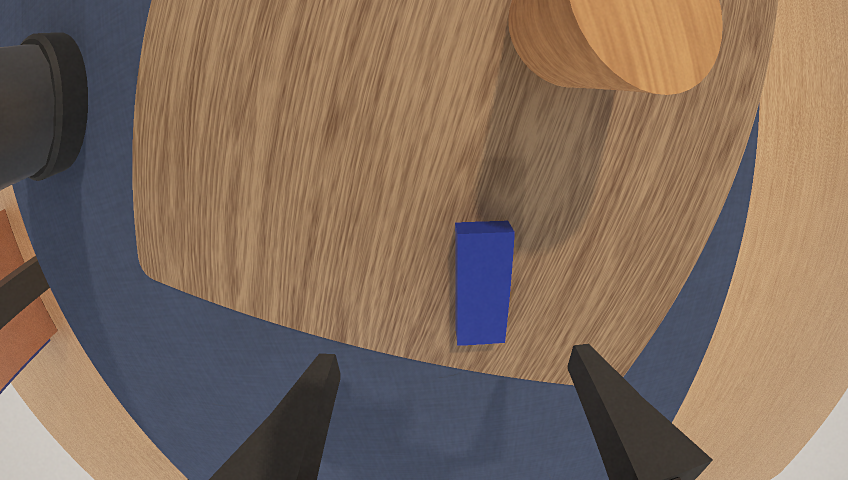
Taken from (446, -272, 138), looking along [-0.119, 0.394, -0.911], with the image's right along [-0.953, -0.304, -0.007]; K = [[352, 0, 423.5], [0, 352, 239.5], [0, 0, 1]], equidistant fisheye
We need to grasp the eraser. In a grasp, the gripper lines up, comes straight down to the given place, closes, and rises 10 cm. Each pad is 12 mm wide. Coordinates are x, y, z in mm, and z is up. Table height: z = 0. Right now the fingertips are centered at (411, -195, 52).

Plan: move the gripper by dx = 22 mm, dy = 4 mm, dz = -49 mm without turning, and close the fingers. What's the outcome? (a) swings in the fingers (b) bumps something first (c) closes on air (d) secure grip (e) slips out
b

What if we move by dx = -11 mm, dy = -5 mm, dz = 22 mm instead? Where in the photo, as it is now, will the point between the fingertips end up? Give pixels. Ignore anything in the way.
(503, 411)

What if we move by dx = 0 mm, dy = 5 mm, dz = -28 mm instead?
(447, 326)

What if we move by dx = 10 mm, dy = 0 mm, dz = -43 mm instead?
(428, 289)

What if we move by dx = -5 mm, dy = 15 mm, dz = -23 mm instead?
(451, 354)

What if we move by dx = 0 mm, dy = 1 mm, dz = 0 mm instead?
(455, 367)

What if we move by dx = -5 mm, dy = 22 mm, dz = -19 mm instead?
(447, 370)

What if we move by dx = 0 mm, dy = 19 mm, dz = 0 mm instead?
(438, 399)
